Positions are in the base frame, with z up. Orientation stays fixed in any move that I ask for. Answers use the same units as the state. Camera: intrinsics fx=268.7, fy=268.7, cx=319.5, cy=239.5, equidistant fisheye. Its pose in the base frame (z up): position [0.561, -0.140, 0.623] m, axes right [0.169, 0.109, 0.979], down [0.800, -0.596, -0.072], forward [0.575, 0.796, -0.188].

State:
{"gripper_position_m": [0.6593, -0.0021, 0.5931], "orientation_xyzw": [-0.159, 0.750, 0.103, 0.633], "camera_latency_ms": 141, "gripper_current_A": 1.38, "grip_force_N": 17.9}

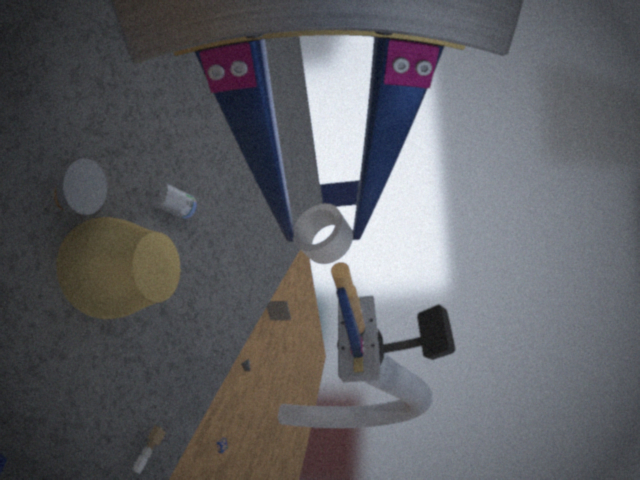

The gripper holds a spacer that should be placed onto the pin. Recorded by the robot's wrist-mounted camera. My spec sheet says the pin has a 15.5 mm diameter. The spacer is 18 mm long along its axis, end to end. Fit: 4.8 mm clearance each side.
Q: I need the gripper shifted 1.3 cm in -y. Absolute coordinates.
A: [0.6593, -0.0151, 0.5931]
